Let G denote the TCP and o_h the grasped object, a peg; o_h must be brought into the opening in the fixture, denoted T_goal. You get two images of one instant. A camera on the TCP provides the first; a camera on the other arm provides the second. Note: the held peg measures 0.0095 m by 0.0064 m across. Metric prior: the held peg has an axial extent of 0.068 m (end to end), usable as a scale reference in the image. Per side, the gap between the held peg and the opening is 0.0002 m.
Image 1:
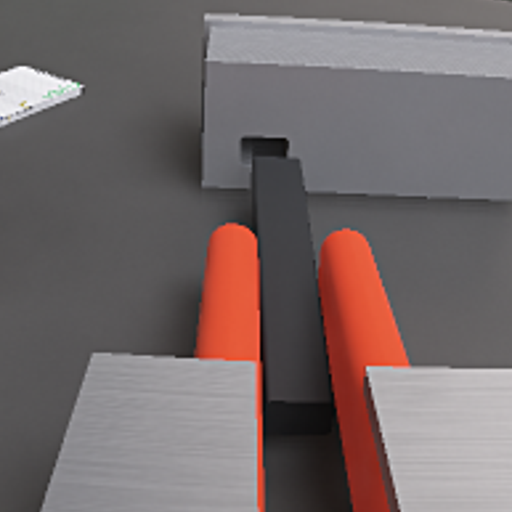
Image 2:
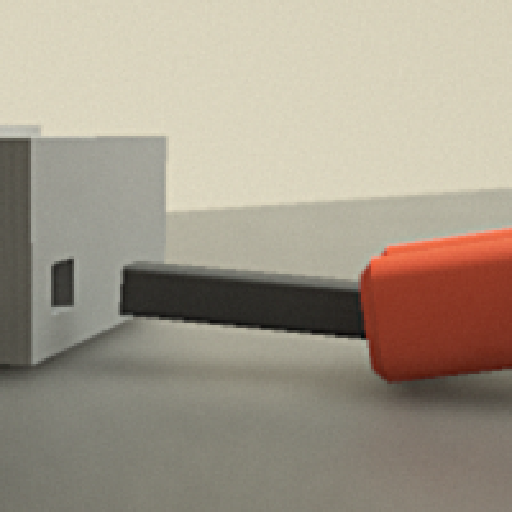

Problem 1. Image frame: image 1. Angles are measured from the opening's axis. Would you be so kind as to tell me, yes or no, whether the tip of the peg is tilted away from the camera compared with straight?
No

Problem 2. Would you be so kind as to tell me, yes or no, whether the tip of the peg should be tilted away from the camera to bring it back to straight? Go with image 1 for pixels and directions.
Yes

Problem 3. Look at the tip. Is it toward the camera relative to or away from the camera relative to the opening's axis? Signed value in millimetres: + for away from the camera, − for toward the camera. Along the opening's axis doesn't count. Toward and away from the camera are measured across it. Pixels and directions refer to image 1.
0

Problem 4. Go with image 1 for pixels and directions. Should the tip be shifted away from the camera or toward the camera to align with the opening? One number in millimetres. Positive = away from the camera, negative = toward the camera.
0

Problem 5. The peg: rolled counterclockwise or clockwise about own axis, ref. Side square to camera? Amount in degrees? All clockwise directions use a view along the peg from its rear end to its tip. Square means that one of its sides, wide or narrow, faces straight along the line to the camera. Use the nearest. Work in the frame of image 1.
clockwise, 9°
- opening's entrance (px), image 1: [264, 152]
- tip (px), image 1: [275, 171]
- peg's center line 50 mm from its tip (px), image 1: [291, 335]
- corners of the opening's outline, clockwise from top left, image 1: [240, 136], [289, 138], [287, 168], [239, 166]
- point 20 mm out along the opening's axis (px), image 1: [264, 197]
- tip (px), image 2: [129, 287]
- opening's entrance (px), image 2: [63, 285]
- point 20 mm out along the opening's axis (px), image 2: [214, 291]
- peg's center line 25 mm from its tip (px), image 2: [323, 306]
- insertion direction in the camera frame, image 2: [-0.95, -0.06, 0.31]
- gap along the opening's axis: 8 mm
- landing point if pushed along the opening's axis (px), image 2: [68, 285]
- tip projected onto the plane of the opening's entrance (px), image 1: [275, 153]
